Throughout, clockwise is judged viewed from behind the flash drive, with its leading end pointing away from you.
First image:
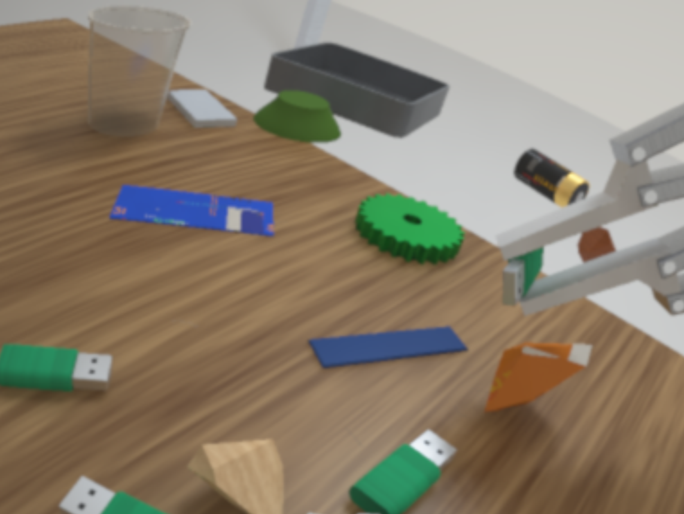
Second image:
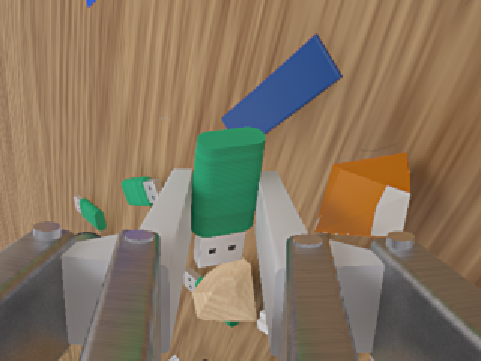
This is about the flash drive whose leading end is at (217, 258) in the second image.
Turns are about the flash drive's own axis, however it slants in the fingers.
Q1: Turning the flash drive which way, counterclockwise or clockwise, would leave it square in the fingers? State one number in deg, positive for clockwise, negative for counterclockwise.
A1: +20
